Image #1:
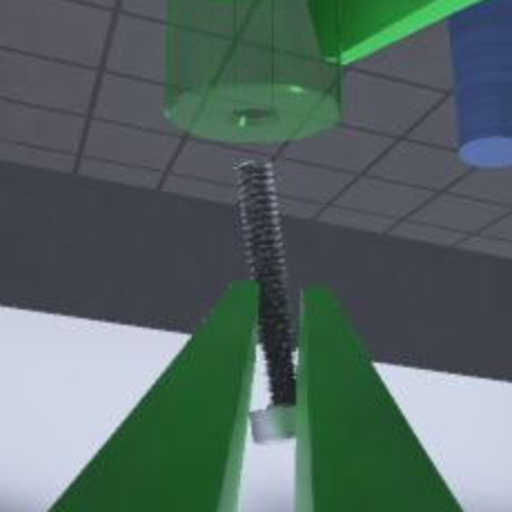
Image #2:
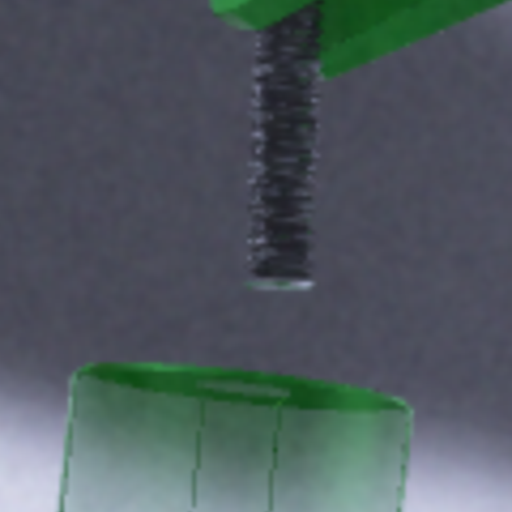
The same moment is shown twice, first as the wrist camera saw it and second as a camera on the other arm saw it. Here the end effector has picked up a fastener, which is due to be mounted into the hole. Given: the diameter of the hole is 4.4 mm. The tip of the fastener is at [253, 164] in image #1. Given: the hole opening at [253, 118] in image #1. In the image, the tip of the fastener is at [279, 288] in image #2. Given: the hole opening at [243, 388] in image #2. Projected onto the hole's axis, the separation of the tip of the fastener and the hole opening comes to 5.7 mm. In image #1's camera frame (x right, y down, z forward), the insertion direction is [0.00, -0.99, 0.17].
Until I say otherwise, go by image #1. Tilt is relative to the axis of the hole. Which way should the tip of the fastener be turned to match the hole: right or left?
Right
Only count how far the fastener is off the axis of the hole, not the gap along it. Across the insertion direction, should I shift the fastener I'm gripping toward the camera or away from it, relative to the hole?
I should shift it away from the camera.
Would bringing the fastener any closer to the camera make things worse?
Yes
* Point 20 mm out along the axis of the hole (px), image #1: [253, 299]
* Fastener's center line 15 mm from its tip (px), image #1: [272, 303]
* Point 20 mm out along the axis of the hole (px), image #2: [280, 43]
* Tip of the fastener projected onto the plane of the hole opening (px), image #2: [268, 389]
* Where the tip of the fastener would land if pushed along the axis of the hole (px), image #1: [253, 112]
